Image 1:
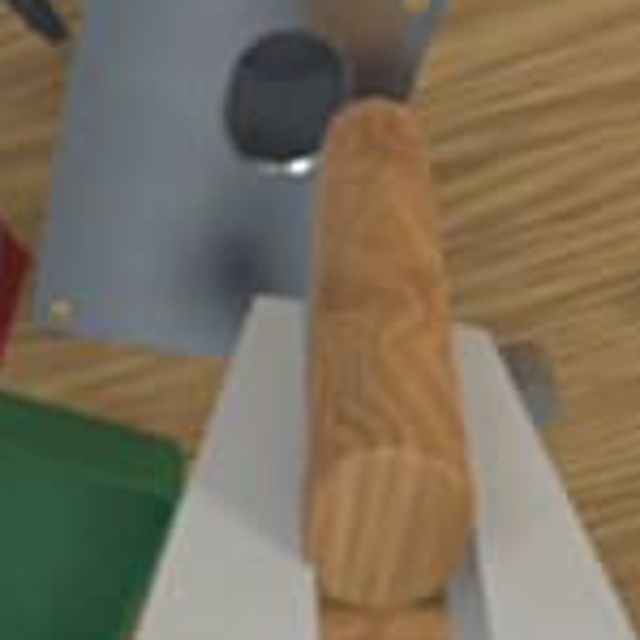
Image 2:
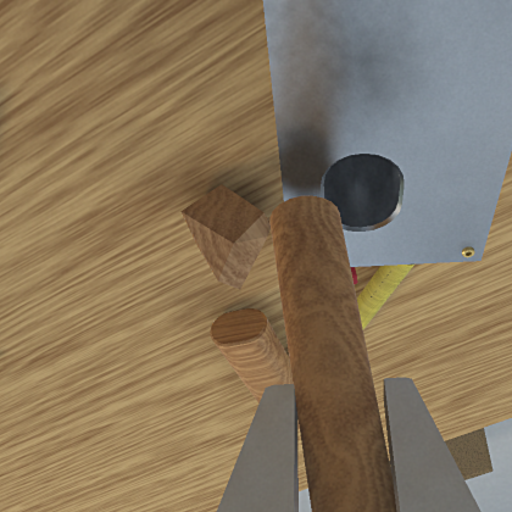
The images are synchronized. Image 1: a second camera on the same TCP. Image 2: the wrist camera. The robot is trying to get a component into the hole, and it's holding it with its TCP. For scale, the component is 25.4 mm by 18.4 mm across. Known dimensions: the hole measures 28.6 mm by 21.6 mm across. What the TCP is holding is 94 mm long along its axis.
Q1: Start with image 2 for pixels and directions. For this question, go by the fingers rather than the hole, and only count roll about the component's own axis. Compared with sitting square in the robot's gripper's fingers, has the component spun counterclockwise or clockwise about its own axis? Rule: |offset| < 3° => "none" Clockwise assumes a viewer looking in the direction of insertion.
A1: Counterclockwise

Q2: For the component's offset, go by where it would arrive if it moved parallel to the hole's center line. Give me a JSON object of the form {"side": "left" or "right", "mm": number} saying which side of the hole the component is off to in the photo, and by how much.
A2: {"side": "left", "mm": 16.2}

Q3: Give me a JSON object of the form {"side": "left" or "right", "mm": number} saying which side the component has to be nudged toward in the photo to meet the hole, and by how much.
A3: {"side": "right", "mm": 16.2}

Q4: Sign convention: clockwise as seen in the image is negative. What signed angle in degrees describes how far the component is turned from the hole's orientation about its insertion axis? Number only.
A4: 5.8

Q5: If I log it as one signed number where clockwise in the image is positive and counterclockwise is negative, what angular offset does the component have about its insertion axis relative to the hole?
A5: -5.8°

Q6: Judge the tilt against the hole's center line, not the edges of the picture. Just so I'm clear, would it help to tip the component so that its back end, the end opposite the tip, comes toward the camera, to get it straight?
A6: Yes

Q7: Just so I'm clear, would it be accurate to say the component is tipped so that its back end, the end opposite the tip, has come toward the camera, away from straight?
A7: No

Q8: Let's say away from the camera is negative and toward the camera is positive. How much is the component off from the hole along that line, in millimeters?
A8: +2.6 mm

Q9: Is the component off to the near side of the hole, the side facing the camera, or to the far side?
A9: near

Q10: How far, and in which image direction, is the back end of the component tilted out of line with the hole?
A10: 3.7° to the right

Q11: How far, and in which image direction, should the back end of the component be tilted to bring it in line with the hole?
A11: 3.7° to the left

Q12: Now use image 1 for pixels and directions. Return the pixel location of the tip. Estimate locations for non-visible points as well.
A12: (371, 161)

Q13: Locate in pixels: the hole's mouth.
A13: (286, 103)

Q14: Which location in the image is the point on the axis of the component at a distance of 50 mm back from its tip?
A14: (375, 316)

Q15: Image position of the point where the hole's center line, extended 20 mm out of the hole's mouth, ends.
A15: (285, 158)

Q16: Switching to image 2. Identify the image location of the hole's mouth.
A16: (362, 195)

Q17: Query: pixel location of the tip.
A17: (306, 224)

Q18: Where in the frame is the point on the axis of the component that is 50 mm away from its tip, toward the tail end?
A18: (335, 390)

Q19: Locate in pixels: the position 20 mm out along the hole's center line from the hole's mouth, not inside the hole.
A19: (370, 249)

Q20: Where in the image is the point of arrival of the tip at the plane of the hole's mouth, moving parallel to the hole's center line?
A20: (304, 192)

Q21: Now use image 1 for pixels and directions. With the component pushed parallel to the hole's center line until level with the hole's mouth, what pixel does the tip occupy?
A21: (367, 129)
